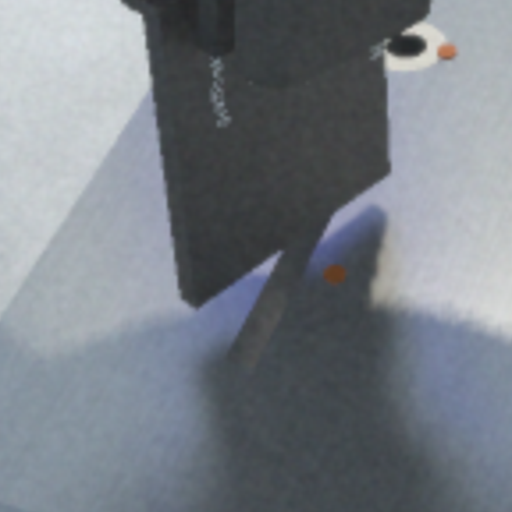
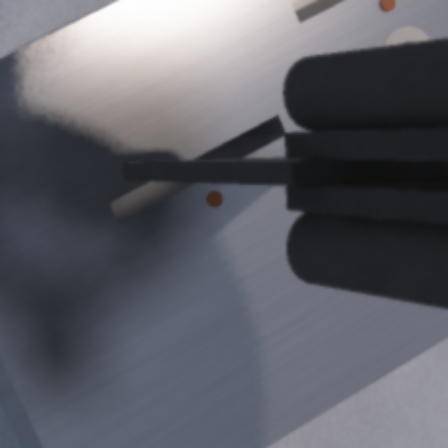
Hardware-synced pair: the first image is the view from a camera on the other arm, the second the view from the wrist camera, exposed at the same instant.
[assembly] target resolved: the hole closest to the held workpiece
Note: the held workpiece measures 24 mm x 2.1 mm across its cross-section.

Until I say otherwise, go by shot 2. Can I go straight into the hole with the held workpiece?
No. Swing the held workpiece's tail end 2° closer to the camera, pivoting on its leading end. Twist it 24° counterclockwise, as seen from its tail end. Then guide it straight in.
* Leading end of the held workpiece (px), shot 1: [288, 236]
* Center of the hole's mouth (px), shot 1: [290, 265]
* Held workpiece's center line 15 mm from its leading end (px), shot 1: [277, 104]
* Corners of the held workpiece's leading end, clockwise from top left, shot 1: [180, 300], [373, 165], [390, 175], [196, 311]
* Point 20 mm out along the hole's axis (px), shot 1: [271, 97]
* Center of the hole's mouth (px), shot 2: [200, 168]
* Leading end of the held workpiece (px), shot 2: [215, 168]
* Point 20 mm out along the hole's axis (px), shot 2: [294, 171]
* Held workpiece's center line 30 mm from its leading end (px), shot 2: [397, 168]
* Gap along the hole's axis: 3.5 mm
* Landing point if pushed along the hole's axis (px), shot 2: [201, 167]
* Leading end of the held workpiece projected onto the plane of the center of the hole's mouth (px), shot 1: [291, 264]

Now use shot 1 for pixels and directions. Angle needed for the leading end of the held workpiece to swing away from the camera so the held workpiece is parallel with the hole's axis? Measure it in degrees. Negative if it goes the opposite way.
2
